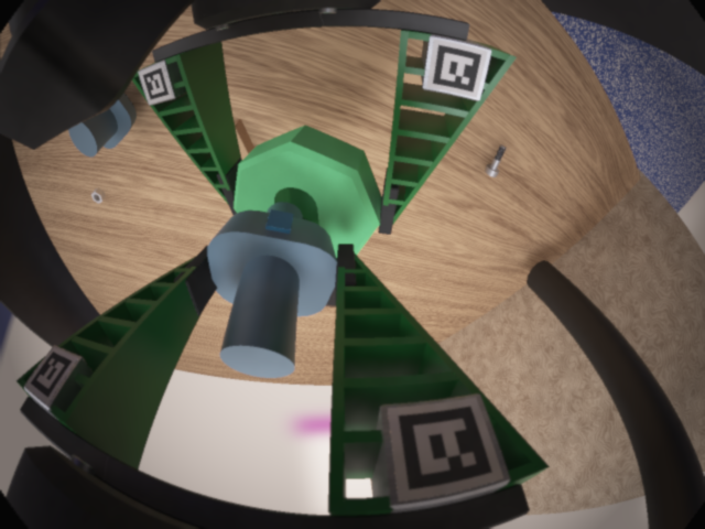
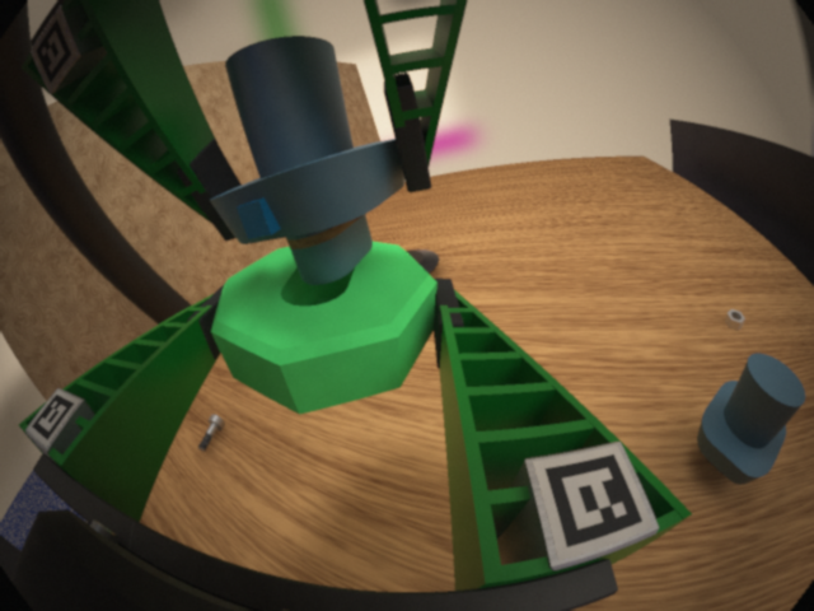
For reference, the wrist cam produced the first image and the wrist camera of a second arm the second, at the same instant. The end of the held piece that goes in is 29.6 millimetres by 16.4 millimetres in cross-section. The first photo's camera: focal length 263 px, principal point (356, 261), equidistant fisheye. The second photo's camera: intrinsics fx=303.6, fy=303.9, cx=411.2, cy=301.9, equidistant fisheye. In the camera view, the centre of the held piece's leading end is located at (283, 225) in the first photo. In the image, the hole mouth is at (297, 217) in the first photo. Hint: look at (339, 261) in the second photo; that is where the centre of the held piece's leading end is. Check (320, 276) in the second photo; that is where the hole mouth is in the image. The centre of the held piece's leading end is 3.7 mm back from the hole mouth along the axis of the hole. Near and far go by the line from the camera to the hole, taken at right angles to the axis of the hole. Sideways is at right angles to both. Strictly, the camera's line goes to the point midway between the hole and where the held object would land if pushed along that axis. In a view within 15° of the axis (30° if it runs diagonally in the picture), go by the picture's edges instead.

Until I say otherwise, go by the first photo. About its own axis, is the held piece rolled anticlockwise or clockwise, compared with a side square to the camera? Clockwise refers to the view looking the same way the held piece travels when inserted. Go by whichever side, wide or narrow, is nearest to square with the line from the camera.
anticlockwise
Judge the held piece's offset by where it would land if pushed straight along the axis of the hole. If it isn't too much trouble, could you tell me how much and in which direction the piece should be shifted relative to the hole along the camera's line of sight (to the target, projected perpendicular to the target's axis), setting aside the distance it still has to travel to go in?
5 mm toward the camera
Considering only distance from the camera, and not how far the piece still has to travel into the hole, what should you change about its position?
Move it closer to the camera
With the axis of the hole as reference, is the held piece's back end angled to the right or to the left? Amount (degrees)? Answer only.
right, 10 degrees
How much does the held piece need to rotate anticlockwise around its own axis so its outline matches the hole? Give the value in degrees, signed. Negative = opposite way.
17
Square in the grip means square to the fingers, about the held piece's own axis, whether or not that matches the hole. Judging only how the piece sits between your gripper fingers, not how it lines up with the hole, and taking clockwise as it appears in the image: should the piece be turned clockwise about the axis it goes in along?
No
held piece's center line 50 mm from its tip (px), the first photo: (262, 327)
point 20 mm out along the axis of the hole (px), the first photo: (281, 250)
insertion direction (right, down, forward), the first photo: [0.17, -0.76, 0.63]
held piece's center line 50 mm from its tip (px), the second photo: (293, 99)
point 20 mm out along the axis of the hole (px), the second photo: (311, 213)
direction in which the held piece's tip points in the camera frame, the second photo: [0.19, 0.83, 0.53]
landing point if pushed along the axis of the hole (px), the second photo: (340, 272)
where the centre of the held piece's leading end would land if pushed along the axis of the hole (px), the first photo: (285, 220)
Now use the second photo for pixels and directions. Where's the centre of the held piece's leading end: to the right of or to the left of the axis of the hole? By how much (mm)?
right, 7 mm
